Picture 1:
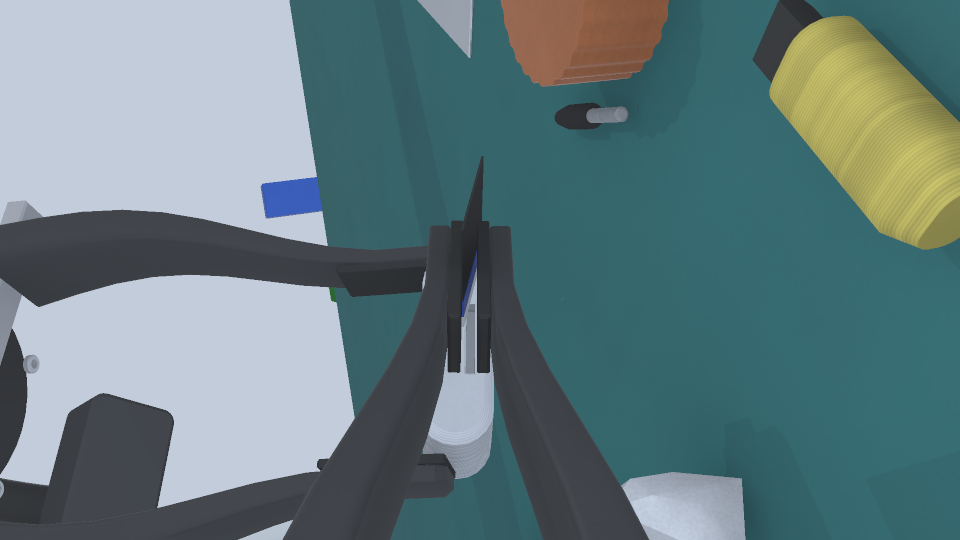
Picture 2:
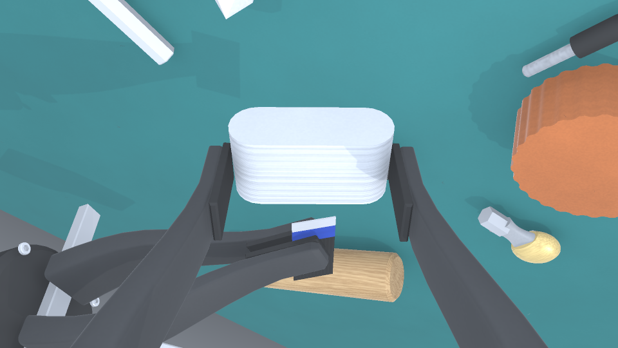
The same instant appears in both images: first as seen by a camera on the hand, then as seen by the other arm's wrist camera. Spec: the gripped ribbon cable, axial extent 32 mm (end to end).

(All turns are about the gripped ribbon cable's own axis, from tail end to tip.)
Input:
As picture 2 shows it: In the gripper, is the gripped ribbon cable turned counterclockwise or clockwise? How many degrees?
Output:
counterclockwise, 12°
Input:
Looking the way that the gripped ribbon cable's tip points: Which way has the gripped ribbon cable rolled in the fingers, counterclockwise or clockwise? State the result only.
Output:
clockwise
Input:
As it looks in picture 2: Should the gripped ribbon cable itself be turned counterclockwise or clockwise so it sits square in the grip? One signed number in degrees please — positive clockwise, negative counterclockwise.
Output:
12
